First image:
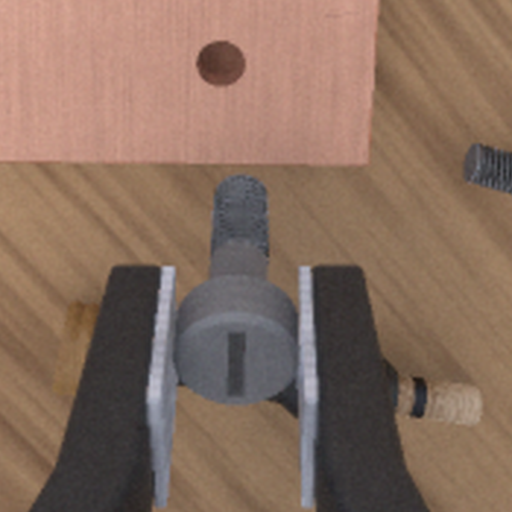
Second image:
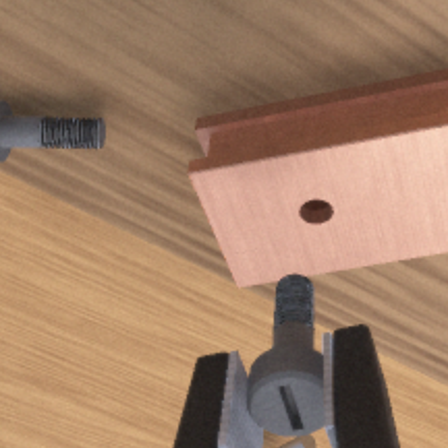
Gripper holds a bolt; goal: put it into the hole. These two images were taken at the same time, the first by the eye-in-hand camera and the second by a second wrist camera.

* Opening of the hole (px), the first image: (221, 63)
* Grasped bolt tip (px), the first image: (241, 194)
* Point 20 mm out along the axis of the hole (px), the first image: (219, 114)
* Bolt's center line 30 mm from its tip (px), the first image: (236, 359)
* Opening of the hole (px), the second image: (316, 211)
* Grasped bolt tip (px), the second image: (294, 288)
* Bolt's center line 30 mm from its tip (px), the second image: (291, 404)
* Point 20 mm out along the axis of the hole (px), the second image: (318, 275)
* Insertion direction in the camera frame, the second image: [-0.02, -0.59, 0.81]
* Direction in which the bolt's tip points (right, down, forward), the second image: [0.00, -0.43, 0.90]
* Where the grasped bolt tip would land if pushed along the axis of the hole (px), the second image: (294, 190)
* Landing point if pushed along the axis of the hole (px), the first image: (240, 108)

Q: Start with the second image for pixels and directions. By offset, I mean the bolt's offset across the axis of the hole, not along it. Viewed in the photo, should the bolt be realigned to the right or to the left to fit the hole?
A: Right

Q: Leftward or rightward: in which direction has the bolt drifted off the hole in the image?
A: Leftward

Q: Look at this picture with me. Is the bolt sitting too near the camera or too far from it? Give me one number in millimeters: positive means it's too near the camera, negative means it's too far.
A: +7 mm

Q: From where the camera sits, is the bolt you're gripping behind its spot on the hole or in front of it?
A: In front

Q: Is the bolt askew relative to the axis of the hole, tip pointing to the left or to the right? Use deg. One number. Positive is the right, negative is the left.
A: +1.1

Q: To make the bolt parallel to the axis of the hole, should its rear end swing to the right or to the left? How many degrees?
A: Right, 1.1°

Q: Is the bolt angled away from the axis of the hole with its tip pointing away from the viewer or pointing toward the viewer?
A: Away

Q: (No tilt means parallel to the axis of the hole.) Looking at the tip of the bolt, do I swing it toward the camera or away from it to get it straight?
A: Toward
